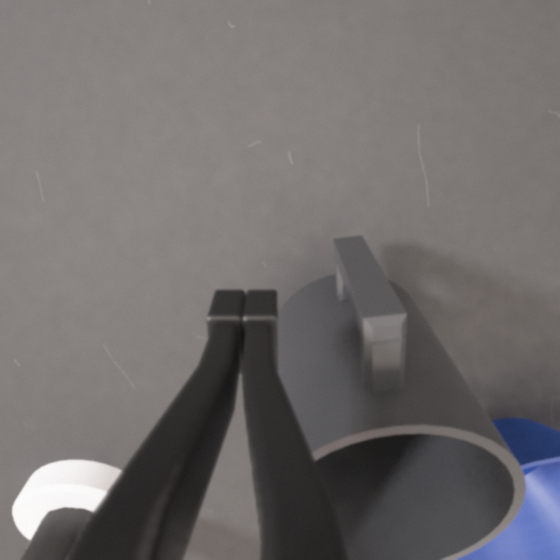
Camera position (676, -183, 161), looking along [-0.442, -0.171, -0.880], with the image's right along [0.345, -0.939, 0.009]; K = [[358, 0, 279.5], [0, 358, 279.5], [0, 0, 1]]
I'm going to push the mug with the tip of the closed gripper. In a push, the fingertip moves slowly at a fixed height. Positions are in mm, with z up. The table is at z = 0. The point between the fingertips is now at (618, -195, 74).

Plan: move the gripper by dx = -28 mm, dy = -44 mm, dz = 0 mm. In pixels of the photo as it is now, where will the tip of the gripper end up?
(342, 415)

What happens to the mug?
It slides along with almost no turn.

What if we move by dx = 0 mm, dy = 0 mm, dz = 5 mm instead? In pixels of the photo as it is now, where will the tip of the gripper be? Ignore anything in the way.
(245, 326)

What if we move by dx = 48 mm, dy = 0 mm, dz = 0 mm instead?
(310, 154)

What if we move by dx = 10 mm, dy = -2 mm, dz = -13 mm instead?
(266, 271)

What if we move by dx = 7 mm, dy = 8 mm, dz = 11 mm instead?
(222, 311)
